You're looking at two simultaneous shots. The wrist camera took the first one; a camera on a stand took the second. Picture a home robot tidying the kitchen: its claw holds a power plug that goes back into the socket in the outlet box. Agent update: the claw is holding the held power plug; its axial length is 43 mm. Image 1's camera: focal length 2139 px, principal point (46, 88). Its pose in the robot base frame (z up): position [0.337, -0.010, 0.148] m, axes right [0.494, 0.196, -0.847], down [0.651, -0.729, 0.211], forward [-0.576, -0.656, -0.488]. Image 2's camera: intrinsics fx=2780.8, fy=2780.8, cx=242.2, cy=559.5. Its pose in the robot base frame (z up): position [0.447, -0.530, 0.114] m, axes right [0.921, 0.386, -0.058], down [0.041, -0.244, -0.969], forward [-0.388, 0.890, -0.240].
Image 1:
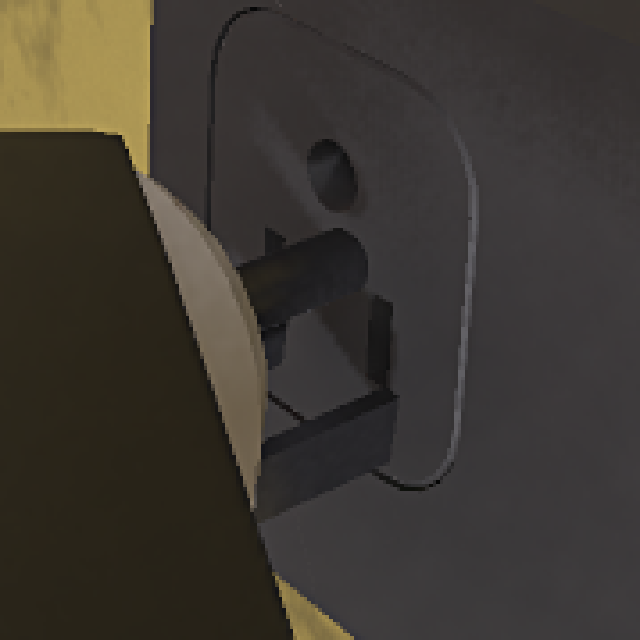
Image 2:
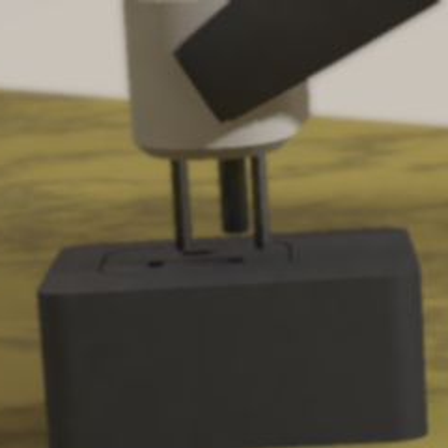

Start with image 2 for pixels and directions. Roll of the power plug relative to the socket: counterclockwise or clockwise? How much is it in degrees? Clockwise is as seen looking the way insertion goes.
clockwise, 10 degrees
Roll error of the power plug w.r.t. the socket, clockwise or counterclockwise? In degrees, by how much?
clockwise, 10 degrees
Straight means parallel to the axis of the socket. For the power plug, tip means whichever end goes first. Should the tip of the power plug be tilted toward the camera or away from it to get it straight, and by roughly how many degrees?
Toward the camera, 4°
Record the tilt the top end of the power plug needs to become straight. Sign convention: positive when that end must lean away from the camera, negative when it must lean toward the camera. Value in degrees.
4°
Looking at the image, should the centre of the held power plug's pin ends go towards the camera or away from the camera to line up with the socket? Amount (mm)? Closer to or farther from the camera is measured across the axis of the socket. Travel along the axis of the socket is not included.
away, 3.0 mm
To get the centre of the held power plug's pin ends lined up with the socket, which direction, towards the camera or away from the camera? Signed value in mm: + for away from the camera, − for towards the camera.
+3.0
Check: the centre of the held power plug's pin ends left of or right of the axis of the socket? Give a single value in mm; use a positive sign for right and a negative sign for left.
+5.6
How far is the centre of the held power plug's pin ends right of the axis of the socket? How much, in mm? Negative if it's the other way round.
+5.6
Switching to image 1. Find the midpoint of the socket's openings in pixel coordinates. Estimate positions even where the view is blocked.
(328, 246)
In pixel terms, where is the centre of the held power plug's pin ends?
(343, 319)
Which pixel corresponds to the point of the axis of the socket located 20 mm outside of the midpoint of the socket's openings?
(106, 315)
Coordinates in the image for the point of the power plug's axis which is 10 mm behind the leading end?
(233, 366)
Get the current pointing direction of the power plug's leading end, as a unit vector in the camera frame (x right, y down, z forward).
[0.84, -0.28, 0.46]
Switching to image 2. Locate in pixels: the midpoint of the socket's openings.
(195, 257)
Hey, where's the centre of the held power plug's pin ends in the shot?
(229, 239)
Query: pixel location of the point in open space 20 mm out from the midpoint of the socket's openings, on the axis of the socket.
(188, 133)
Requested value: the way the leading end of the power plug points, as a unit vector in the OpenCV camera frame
[0.06, 0.95, 0.31]
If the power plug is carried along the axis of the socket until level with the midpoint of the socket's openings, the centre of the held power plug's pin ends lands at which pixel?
(230, 258)
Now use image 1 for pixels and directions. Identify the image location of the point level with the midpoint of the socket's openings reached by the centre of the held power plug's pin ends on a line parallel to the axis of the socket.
(375, 309)
